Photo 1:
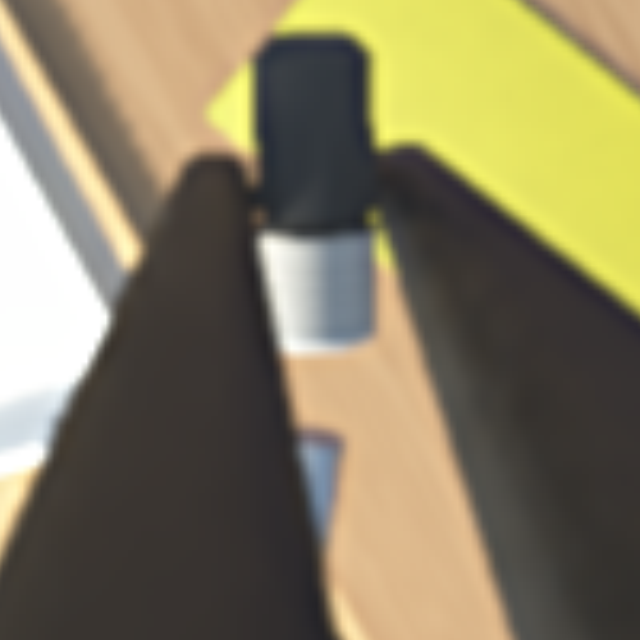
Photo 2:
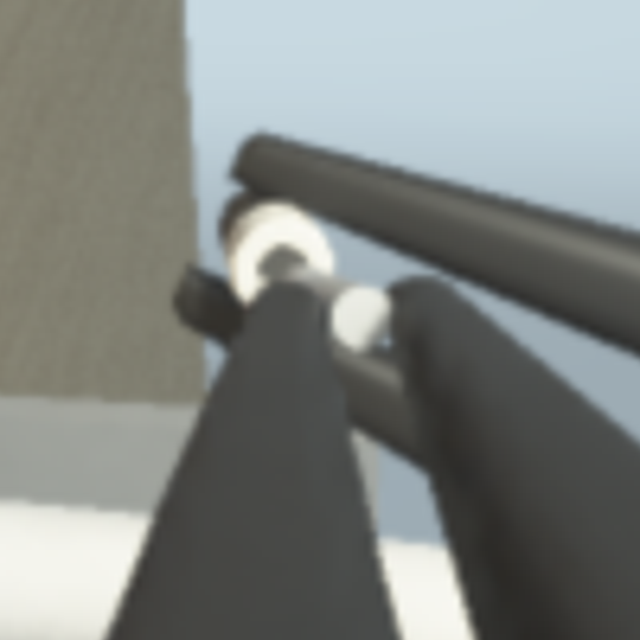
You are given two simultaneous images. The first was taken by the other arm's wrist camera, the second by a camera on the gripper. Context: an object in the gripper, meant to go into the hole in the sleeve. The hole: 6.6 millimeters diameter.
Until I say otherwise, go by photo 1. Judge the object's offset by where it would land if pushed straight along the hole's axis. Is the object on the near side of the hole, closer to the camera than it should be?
Yes
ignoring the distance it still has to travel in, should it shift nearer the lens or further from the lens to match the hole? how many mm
further from the lens, 1.3 mm
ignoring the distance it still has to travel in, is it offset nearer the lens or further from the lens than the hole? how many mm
nearer the lens, 1.3 mm
